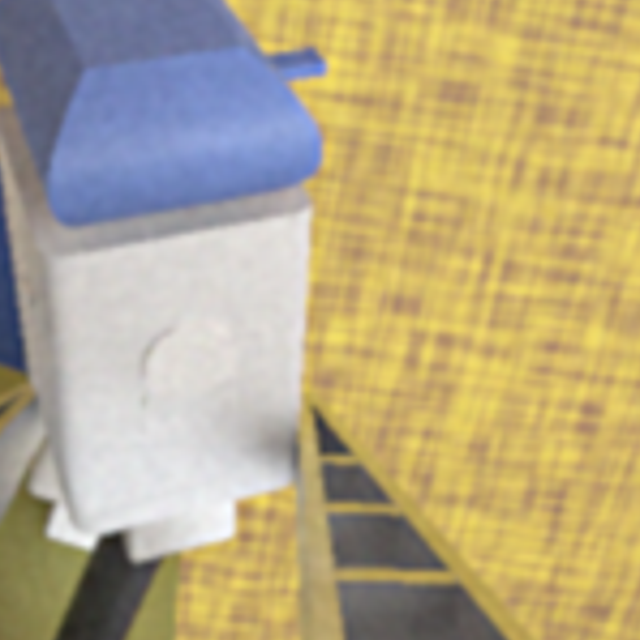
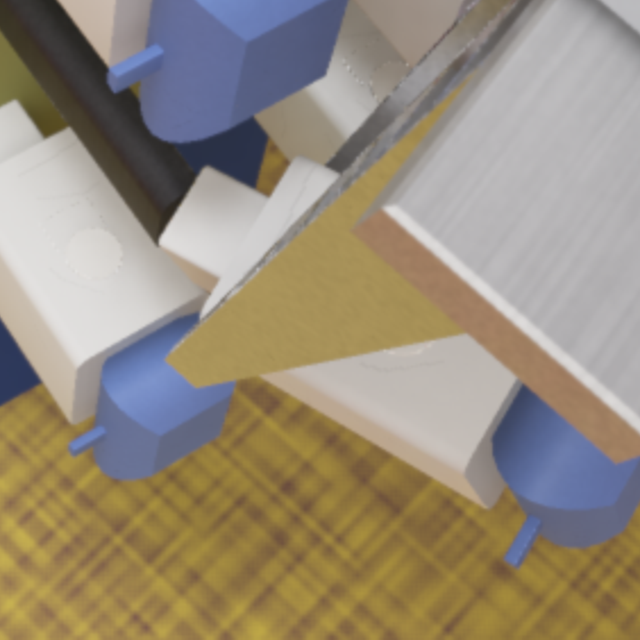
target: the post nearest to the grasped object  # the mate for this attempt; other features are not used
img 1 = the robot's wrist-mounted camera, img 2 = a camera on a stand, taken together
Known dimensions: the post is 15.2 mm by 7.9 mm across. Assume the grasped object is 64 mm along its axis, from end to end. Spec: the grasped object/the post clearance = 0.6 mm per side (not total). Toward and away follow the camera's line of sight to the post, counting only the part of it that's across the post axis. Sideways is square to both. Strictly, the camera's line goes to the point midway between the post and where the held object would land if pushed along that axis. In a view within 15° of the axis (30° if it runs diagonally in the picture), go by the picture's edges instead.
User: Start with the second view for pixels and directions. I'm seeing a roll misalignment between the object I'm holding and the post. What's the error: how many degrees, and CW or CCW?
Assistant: 21° CCW
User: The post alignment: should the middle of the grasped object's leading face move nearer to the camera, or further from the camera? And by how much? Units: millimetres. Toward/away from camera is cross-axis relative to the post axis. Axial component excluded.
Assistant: Further, 3.8 mm
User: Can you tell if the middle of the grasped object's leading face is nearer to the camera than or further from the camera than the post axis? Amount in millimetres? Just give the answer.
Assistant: Nearer, 3.8 mm
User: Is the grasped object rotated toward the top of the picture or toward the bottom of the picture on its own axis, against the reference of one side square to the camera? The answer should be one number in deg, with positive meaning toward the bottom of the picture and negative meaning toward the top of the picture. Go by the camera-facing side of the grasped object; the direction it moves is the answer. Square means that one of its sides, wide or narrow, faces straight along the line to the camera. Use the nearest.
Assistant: -8
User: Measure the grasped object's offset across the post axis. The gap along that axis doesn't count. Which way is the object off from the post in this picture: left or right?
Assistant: right
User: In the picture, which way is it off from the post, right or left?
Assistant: right
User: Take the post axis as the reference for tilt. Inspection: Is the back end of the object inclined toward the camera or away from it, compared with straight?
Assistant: The back end is inclined 4° toward the camera.
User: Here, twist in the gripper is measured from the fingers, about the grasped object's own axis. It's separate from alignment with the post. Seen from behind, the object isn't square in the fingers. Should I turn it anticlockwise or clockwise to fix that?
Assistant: clockwise
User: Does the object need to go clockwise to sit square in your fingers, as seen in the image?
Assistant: Yes
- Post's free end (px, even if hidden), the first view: [154, 491]
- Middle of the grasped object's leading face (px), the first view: [161, 489]
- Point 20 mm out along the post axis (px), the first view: [209, 368]
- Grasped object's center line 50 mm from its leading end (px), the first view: [144, 147]
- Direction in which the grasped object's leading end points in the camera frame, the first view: [-0.02, 0.79, 0.61]
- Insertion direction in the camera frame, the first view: [-0.37, 0.83, 0.41]
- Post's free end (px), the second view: [181, 217]
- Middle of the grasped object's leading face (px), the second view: [199, 225]
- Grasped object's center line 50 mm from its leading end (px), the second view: [535, 408]
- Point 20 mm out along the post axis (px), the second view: [265, 331]
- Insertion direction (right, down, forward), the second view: [-0.50, -0.73, 0.47]
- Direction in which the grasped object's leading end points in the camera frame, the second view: [-0.75, -0.41, 0.52]
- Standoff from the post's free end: 3.7 mm
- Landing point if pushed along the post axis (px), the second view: [184, 204]
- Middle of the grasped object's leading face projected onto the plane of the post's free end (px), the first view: [151, 511]
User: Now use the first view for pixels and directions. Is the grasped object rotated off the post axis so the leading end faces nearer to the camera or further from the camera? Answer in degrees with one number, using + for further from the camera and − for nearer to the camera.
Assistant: 16
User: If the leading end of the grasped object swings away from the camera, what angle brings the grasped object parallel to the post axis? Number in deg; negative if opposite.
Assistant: -16
